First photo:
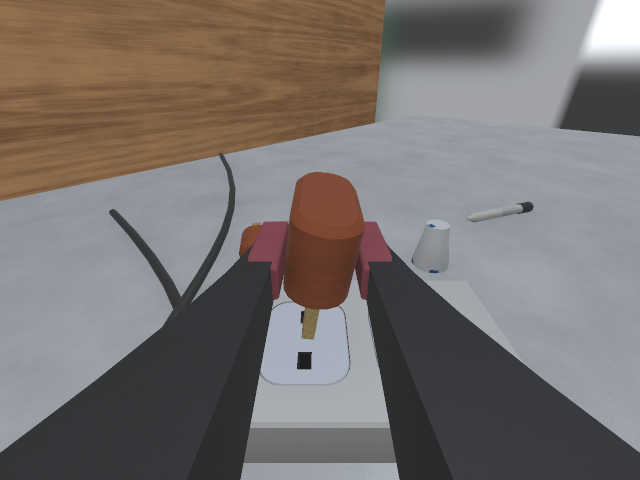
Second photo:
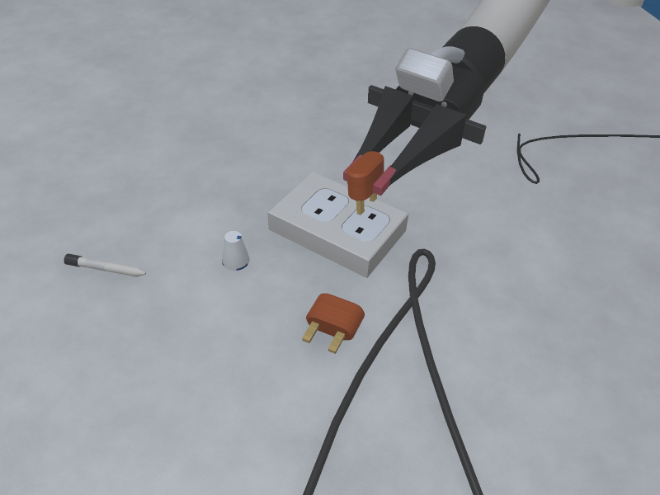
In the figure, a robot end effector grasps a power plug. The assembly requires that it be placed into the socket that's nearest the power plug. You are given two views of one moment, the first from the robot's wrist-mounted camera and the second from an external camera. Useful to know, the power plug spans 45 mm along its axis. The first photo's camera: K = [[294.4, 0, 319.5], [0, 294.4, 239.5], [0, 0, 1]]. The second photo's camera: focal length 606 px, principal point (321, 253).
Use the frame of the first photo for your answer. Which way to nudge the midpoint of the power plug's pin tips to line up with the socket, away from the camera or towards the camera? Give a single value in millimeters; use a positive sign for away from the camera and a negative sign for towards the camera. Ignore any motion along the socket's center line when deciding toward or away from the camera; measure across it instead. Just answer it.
2.4
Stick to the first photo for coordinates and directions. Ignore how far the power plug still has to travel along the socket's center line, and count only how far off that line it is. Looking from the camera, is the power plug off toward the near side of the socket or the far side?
Near side
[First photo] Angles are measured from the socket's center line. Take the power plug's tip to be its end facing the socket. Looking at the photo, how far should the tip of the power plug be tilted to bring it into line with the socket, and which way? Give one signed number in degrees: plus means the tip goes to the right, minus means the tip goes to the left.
8°
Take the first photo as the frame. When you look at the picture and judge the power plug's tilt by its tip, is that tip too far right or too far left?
The tip is too far left.
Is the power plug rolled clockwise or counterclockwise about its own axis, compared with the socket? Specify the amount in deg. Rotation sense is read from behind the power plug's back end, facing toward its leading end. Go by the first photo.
0 degrees
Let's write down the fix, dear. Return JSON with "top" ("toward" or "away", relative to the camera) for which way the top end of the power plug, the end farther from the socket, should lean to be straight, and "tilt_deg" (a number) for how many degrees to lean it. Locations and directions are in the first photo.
{"top": "away", "tilt_deg": 2}
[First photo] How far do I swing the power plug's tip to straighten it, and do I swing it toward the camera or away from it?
2°, toward the camera
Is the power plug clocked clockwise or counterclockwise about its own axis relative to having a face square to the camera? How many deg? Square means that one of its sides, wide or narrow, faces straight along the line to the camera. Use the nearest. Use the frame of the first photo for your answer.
Counterclockwise, 5 degrees
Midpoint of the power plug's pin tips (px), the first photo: (308, 308)
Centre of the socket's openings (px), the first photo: (305, 336)
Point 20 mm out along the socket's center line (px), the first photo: (304, 298)
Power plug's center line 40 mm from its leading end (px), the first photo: (325, 210)
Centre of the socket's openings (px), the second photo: (366, 223)
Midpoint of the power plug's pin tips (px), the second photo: (367, 206)
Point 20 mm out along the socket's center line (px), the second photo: (367, 206)
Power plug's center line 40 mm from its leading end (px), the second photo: (365, 167)
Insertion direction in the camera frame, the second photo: [-0.02, 0.69, 0.72]
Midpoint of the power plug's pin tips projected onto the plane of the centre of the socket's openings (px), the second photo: (365, 220)
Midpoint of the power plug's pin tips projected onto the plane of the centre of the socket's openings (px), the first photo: (309, 341)
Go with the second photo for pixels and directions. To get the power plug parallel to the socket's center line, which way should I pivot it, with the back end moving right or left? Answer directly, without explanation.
Right
